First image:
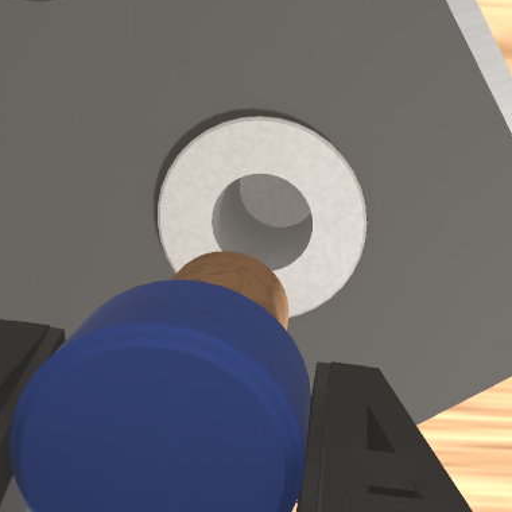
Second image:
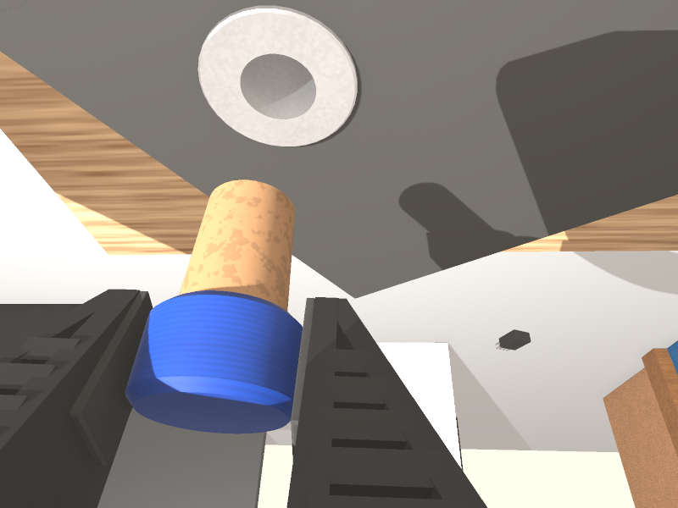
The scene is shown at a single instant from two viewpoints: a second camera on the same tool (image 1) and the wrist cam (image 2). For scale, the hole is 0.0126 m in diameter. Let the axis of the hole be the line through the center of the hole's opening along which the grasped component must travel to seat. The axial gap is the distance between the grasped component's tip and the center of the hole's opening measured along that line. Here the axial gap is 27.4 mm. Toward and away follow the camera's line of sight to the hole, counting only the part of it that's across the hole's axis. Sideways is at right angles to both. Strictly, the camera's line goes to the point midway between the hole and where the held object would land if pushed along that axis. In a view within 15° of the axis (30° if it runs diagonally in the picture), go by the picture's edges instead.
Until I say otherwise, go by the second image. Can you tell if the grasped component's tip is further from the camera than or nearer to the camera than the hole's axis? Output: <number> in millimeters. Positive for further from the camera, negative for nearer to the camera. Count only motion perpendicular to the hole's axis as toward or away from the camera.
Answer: -1.5

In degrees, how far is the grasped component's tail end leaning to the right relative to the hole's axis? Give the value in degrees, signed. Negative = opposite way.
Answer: 0

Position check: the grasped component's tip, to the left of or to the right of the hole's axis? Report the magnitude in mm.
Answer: left, 0.5 mm

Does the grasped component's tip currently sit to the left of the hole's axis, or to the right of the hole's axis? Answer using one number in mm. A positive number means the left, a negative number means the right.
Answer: 0.5
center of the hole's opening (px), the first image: x=262, y=223
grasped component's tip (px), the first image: x=227, y=309
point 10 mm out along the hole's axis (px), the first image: x=252, y=243
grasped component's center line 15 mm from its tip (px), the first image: x=193, y=383
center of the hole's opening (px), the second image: x=278, y=88
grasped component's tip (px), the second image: x=252, y=209
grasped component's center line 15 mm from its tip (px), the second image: x=232, y=314
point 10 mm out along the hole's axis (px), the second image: x=271, y=128
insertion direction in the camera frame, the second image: [0.03, -0.82, 0.58]
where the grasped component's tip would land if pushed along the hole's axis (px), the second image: x=277, y=80
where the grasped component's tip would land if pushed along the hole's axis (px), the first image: x=261, y=235
